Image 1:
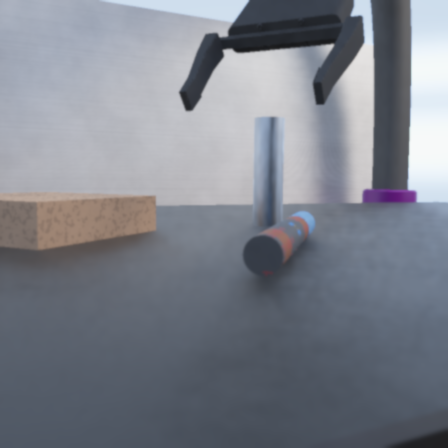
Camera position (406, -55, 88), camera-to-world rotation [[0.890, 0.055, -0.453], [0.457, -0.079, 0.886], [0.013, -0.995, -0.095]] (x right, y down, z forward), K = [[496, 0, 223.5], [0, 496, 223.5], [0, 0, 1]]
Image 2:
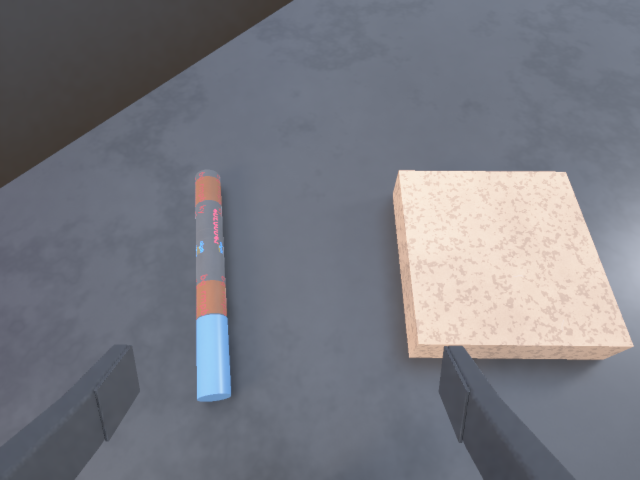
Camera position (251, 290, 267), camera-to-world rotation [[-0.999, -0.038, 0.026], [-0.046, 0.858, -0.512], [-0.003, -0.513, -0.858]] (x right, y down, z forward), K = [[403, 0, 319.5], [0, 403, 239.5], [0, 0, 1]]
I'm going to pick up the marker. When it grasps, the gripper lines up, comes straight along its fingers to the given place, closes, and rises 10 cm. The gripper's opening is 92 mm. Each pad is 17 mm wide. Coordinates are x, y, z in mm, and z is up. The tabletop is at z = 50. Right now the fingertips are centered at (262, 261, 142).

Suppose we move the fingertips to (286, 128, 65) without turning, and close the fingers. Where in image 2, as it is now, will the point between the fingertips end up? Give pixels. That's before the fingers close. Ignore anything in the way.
(277, 182)

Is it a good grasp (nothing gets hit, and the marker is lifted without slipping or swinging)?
No.
